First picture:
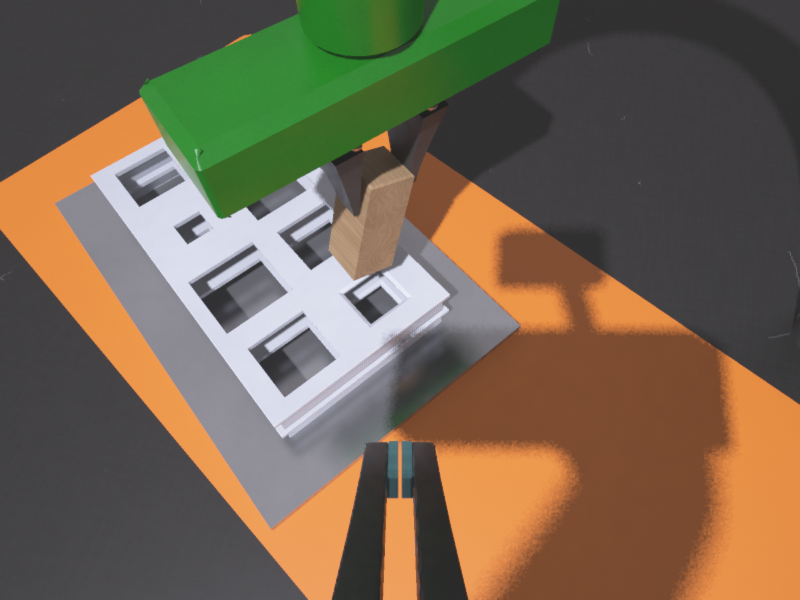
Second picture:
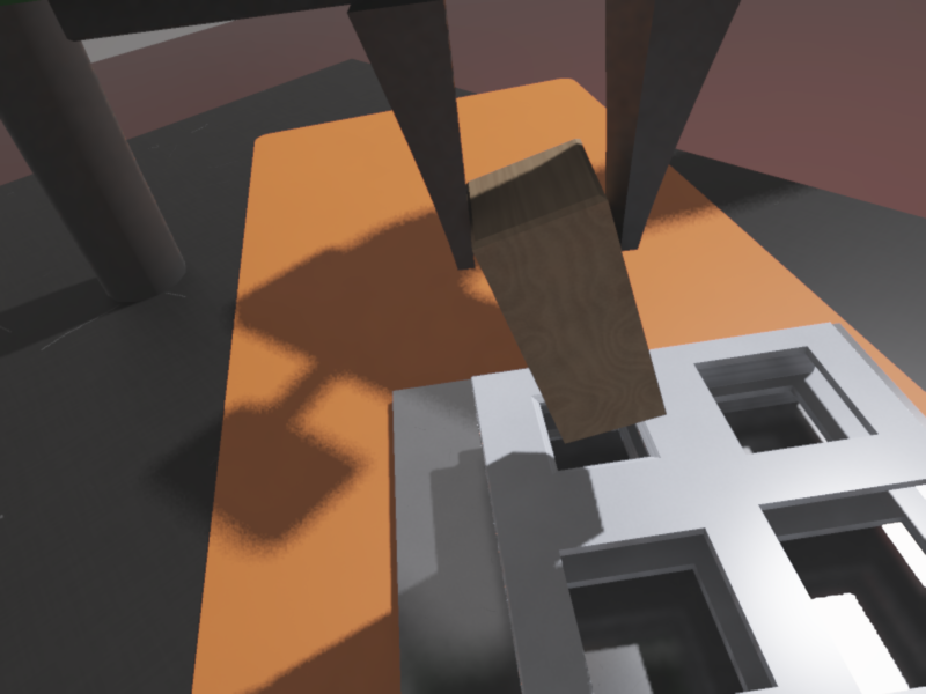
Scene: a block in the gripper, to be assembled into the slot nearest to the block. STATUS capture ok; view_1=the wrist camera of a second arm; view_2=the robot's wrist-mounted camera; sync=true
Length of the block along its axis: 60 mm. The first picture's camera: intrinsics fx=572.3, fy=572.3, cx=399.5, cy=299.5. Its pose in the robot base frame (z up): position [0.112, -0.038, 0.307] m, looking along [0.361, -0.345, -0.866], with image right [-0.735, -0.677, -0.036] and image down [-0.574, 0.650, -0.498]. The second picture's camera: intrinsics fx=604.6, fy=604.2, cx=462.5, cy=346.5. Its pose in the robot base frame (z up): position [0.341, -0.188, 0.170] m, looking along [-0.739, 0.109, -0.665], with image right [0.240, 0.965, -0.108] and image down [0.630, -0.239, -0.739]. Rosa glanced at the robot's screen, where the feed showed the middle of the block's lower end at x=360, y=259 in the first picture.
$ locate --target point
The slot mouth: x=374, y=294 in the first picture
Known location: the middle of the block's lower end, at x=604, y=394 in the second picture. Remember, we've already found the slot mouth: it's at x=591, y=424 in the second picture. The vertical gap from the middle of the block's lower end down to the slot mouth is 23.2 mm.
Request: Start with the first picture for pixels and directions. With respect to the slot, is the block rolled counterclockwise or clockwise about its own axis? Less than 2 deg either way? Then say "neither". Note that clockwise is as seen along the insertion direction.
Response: clockwise

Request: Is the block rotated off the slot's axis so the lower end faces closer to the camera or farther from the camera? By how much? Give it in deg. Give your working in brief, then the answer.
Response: If it were straight, the block would be seen about 35° from end-on
It's seen about 44° from end-on
Its top leans 44 - 35 = 9° farther from the camera, so its lower end points closer to the camera
Final answer: 9 deg closer

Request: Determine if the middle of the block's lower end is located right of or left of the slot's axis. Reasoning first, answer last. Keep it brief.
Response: Lower end at x=360, y=259, slot at x=374, y=294
Gap along the axis ≈ 23.2 mm
Pushed straight in, it lands at x=364, y=282
Its miss has a component of 8.6 px left
Scale that way ≈ 1.81 px/mm
Offset = 8.6 / 1.81 = 4.8 mm
Final answer: left

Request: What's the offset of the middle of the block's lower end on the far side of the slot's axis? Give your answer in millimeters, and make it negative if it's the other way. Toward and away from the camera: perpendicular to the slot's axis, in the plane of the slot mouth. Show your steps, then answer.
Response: The first picture: lower end at x=360, y=259, slot at x=374, y=294
The second picture: lower end at x=604, y=394, slot at x=591, y=424
Let g be the gap along the axis, d the offset away from the first picture's camera, and s the offset to the right in the first picture
s ≈ -4.7 mm
In the first picture it looks 19.3 mm out along the axis: 0.51 g + 0.86 d + 0.01 s = 19.3
In the second picture it looks 7.7 mm out along the axis: 0.65 g - 0.74 d + 0.17 s = 7.7
Solving: g = 23.1 mm, d = 8.8 mm
Final answer: +8.8

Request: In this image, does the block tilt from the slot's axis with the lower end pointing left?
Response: yes

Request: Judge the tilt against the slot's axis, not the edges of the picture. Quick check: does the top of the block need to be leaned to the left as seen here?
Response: Yes.
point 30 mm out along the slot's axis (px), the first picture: x=370, y=264
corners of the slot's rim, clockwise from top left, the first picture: x=342, y=292, x=378, y=267, x=407, y=296, x=370, y=323
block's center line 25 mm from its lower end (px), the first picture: x=366, y=223
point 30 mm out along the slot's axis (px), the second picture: x=596, y=346
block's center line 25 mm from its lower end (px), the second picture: x=578, y=322
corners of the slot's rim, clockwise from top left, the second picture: x=538, y=399, x=622, y=386, x=651, y=453, x=557, y=467
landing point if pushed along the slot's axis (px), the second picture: x=600, y=452
